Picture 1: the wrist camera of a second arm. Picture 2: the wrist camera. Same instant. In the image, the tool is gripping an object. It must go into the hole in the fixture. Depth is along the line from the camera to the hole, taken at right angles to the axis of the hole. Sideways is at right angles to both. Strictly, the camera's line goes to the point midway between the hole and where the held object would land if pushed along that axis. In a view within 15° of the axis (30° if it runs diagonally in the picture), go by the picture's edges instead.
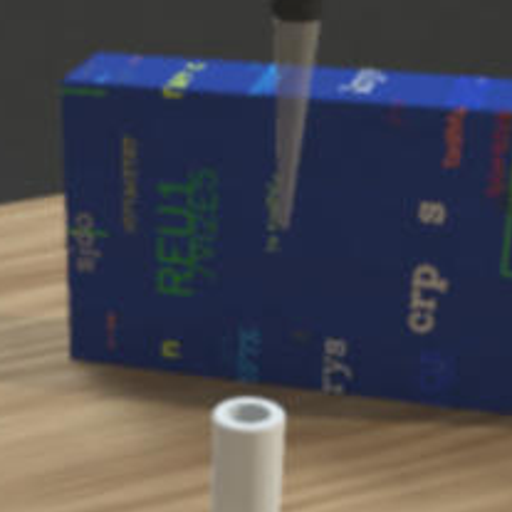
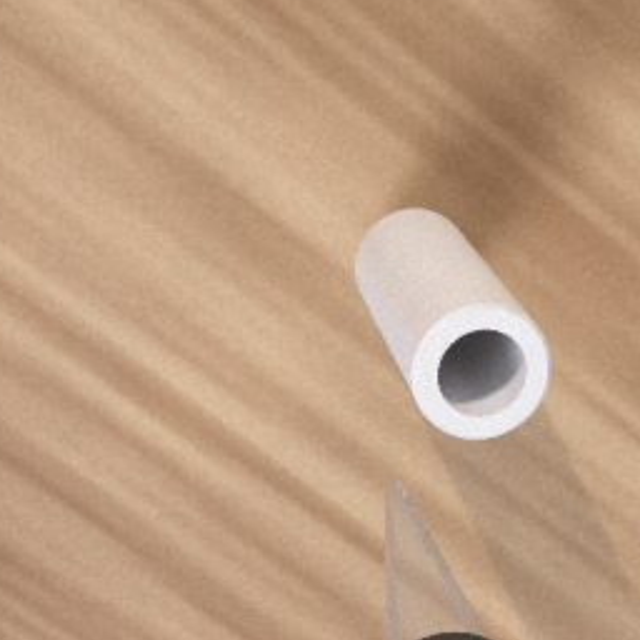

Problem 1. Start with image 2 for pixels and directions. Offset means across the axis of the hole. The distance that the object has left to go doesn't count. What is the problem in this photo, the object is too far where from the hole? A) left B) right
A
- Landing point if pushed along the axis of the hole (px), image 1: (275, 386)
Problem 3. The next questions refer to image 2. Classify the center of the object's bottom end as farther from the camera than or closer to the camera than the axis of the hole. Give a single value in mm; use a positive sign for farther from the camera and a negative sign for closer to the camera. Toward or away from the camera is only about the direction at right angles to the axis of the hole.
-6.1
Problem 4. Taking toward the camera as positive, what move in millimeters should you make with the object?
-6.1 mm
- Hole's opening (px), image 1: (248, 413)
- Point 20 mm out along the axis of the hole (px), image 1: (252, 308)
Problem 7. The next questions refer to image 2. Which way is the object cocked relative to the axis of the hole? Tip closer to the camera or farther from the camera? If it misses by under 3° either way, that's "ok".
ok
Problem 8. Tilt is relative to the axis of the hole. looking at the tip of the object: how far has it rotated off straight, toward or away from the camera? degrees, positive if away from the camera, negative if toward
+2°
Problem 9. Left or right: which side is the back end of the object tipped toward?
Left
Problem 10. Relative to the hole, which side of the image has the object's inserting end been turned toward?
Right
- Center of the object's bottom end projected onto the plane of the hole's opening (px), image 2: (345, 374)
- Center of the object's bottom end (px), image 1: (283, 227)
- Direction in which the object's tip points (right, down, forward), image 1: [-0.01, 0.88, 0.47]
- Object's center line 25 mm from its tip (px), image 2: (430, 625)
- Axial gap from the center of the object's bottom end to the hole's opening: 30.4 mm
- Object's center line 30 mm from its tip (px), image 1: (295, 49)
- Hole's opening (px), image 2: (482, 373)
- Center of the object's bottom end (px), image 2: (394, 489)
